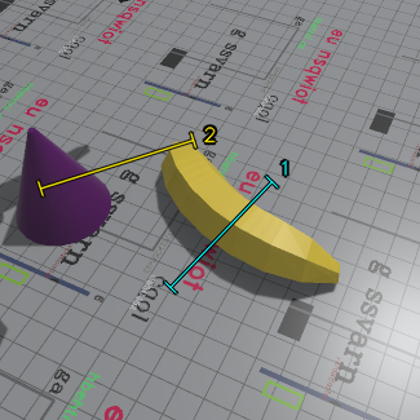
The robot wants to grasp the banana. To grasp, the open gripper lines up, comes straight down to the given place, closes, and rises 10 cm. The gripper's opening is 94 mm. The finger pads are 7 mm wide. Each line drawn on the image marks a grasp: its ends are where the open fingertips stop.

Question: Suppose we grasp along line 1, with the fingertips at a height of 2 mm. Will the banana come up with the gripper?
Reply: Yes.
